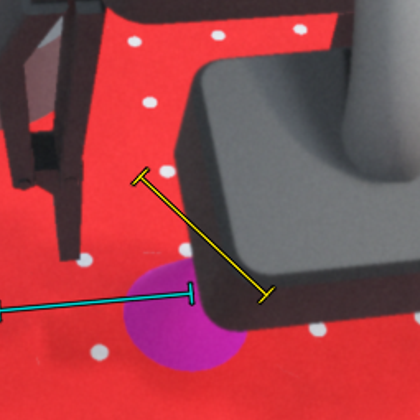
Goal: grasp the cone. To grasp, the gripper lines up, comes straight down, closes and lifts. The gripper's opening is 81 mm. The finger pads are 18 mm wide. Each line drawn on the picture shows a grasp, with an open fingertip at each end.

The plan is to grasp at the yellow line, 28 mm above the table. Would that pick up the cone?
No
